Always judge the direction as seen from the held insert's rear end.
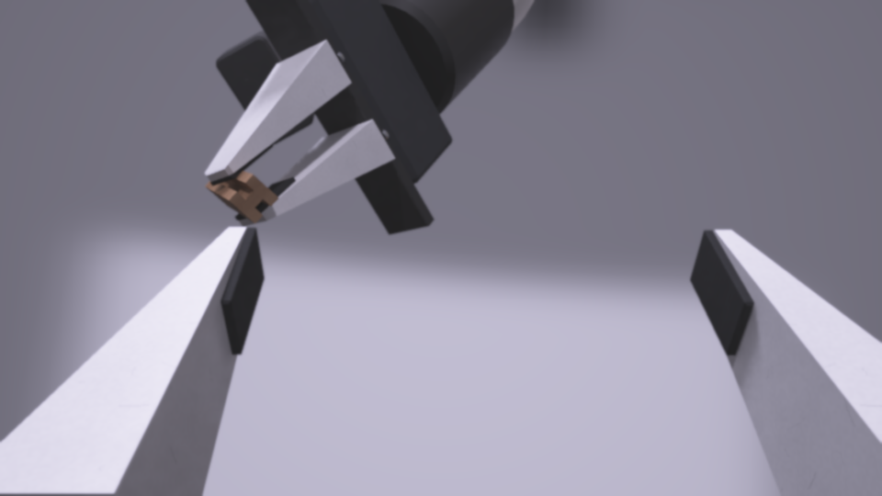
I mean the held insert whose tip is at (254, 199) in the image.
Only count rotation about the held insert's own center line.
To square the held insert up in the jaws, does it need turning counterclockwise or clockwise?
counterclockwise

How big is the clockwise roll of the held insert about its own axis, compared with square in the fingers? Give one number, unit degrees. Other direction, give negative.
+13
